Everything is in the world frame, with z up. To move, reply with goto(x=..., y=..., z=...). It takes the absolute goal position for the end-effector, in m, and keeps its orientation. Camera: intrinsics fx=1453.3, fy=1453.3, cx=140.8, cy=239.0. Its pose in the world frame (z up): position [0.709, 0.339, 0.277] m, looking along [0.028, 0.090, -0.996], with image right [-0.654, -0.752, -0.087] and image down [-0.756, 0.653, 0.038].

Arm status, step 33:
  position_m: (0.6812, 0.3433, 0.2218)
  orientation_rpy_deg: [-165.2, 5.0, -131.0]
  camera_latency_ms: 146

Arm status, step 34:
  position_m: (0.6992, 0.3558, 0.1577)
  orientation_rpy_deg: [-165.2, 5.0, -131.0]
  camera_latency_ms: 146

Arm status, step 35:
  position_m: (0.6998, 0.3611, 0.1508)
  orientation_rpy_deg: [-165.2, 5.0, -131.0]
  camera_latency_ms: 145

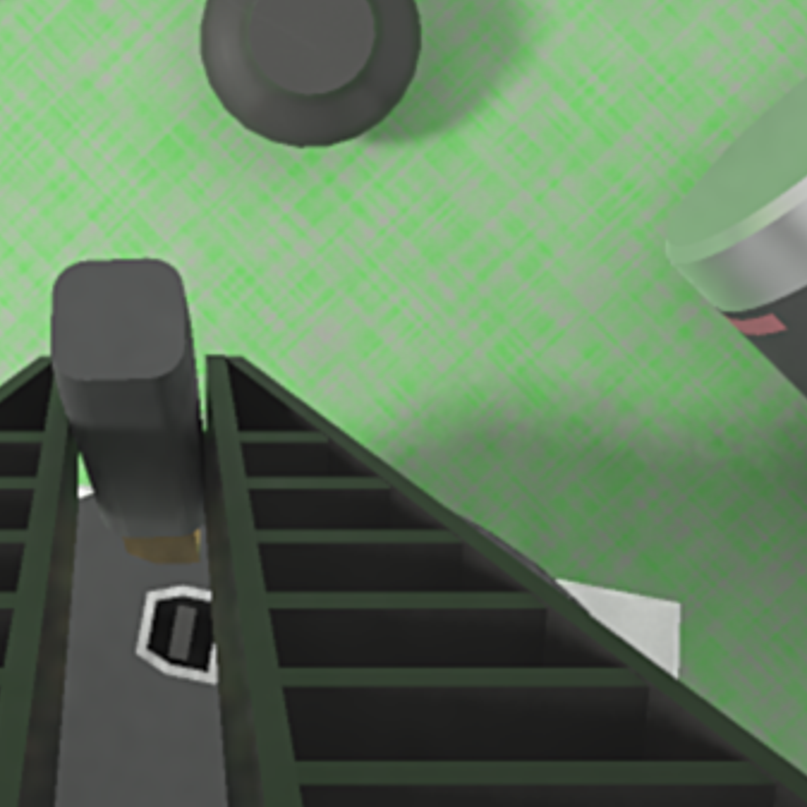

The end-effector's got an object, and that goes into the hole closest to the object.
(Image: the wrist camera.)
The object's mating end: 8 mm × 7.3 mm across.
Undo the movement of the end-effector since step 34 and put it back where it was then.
goto(x=0.6992, y=0.3558, z=0.1577)
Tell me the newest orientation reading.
[-165.2, 5.0, -131.0]
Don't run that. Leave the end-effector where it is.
goto(x=0.6998, y=0.3611, z=0.1508)
